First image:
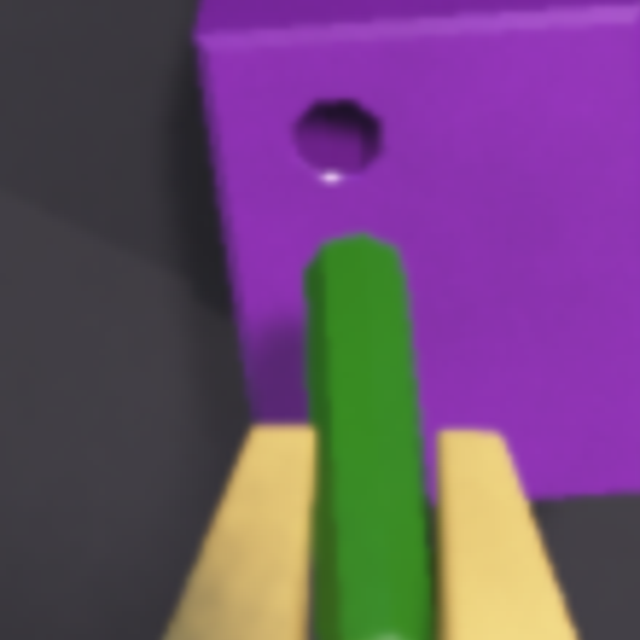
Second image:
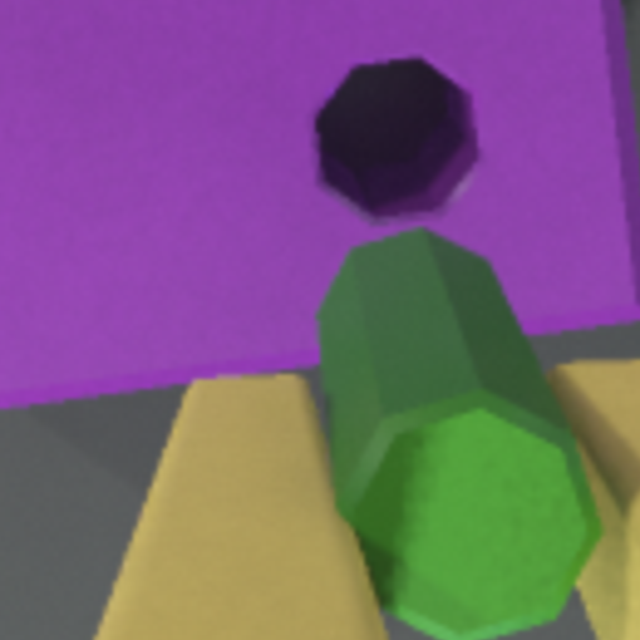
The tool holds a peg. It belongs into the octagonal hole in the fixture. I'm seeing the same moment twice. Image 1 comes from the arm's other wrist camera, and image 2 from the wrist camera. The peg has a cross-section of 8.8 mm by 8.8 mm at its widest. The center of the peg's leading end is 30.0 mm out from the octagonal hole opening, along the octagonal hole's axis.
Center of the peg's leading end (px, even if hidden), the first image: (355, 270)
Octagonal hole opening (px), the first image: (337, 140)
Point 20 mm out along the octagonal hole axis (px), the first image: (332, 244)
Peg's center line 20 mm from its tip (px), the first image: (365, 419)
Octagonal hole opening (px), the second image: (397, 139)
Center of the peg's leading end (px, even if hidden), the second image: (412, 319)
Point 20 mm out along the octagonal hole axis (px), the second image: (435, 202)
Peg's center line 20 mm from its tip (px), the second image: (432, 388)
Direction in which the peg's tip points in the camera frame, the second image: [0.13, -0.13, 0.98]
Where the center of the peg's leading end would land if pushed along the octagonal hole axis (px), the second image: (359, 207)
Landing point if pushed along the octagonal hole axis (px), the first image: (359, 108)
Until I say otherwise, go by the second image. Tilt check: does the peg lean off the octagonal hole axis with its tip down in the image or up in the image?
Down
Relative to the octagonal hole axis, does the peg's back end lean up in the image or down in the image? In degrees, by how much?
4° up
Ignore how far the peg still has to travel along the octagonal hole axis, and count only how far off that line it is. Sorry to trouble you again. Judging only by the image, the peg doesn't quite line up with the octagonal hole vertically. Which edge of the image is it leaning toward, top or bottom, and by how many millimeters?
Bottom, 4.0 mm
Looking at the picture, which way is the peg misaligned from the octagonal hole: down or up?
Down
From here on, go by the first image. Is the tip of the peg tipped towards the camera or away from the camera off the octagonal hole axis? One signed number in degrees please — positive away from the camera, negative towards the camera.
-4
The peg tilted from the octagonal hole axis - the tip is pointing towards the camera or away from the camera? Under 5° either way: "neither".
neither
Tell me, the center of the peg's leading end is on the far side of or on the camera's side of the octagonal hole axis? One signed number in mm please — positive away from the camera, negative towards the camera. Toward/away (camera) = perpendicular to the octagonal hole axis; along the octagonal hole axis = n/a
-4.0
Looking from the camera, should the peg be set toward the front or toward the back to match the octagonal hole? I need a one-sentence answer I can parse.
It should be set toward the back.
